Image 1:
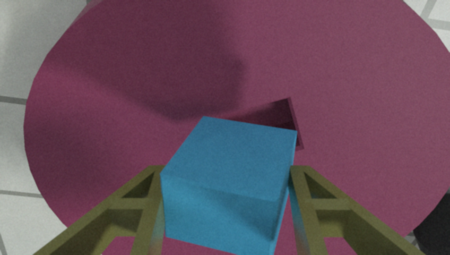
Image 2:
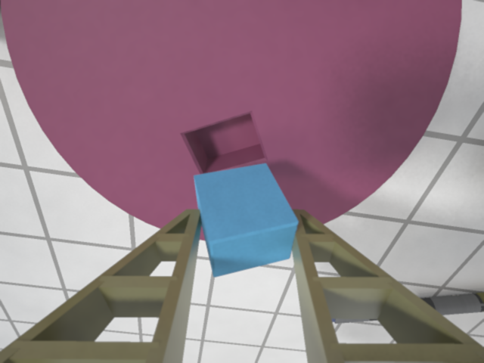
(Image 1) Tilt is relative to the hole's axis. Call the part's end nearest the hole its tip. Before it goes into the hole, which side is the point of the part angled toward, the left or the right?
It's angled toward the right.

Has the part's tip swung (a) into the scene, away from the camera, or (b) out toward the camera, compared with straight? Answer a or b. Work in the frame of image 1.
a

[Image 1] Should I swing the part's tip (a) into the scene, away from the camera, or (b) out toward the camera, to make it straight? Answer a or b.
b

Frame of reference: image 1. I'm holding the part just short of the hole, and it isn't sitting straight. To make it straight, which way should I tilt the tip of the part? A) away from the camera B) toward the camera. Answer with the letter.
B

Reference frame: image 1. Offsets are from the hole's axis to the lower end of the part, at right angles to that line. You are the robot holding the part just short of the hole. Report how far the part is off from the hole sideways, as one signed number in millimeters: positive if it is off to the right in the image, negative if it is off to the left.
-2 mm

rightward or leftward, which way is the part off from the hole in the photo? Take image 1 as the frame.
leftward

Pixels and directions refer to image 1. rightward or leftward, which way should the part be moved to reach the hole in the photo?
rightward

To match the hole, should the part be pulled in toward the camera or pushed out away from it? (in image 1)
Pushed out

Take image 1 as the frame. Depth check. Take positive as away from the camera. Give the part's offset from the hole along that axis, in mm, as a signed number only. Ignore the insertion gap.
-7

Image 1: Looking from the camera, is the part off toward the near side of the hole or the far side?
Near side

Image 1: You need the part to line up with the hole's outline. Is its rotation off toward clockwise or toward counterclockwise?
It's off toward clockwise.

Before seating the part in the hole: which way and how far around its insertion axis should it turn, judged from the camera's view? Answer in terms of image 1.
counterclockwise 18°
